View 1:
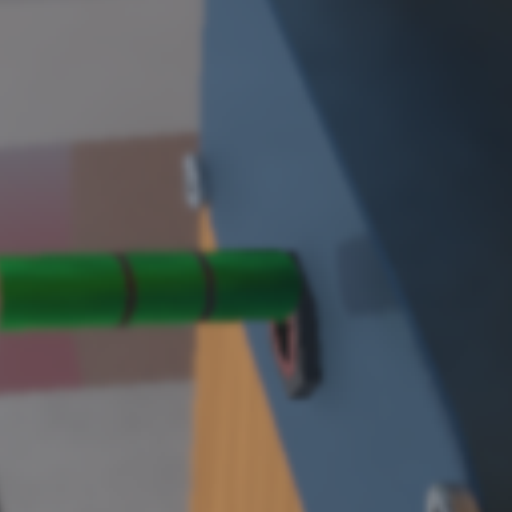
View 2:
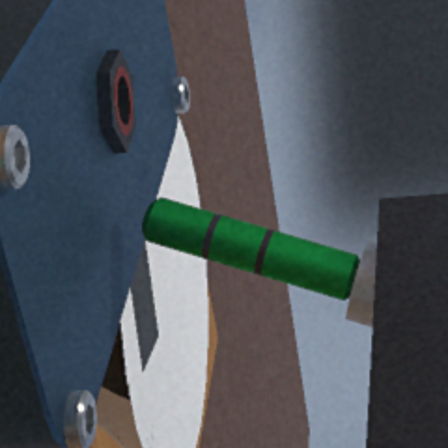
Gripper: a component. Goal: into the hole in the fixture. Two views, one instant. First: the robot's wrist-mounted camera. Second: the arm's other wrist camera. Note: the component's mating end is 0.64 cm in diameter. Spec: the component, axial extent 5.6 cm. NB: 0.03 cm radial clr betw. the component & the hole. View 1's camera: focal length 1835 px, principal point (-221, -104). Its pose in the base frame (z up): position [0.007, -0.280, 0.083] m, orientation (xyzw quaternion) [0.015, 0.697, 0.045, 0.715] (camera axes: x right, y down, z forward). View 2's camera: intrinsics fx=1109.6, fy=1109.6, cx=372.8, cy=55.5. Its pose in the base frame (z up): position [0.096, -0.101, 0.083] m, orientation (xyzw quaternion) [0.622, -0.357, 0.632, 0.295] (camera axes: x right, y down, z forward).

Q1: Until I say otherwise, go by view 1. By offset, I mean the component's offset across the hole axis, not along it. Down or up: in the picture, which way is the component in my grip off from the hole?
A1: up

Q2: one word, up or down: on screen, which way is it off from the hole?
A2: up

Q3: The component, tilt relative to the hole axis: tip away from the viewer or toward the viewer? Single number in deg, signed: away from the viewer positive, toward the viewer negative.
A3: 21

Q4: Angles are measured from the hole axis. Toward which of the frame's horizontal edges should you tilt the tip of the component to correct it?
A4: Toward the top edge

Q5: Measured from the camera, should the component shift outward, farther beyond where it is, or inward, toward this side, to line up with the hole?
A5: Outward

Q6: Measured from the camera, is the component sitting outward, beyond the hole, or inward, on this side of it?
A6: Inward
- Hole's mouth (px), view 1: (282, 326)
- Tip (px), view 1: (287, 284)
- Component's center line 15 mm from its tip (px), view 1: (134, 288)
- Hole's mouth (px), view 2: (123, 100)
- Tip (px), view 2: (148, 217)
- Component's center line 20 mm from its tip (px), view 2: (286, 258)
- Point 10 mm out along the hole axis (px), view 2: (195, 94)
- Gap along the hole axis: 2.4 mm
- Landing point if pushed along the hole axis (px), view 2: (130, 218)
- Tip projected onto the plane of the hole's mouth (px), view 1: (315, 281)
